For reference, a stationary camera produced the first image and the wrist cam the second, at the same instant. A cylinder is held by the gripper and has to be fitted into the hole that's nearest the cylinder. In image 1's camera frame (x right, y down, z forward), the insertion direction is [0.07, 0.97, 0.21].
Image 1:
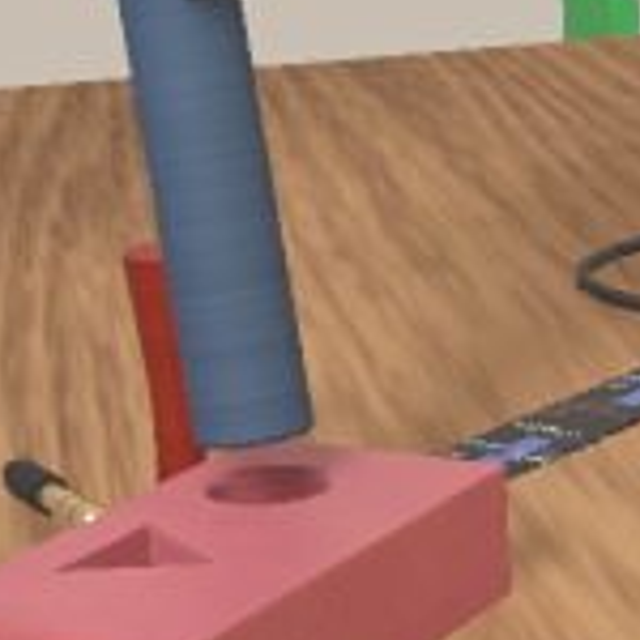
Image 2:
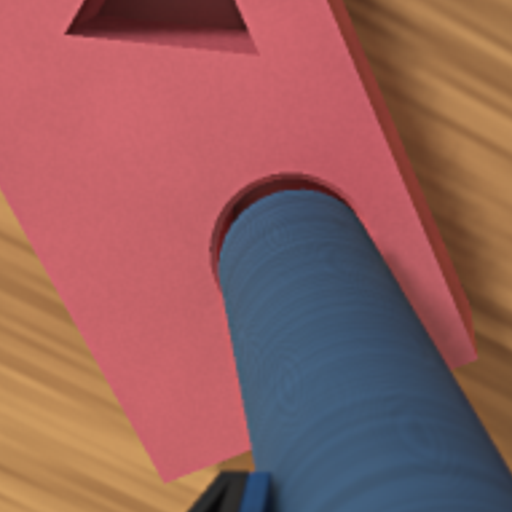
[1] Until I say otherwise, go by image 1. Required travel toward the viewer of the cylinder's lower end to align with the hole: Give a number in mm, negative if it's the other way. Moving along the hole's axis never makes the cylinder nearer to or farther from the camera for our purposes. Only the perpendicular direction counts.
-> 0.5
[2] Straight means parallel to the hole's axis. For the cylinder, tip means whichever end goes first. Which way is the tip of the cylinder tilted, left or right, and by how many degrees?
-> Right, 6 degrees
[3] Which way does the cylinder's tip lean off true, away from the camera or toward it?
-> Toward
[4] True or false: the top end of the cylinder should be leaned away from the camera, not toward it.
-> False
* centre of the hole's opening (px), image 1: (268, 484)
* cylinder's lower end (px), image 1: (256, 439)
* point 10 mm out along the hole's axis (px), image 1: (265, 440)
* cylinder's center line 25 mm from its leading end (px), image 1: (236, 325)
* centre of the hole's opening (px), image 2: (292, 256)
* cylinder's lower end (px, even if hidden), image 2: (296, 266)
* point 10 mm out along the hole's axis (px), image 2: (287, 273)
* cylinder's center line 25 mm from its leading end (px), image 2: (313, 312)
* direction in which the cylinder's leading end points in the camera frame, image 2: [-0.11, -0.45, 0.88]
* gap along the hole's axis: 10.3 mm
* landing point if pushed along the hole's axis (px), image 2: (300, 249)
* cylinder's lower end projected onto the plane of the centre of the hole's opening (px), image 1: (259, 484)
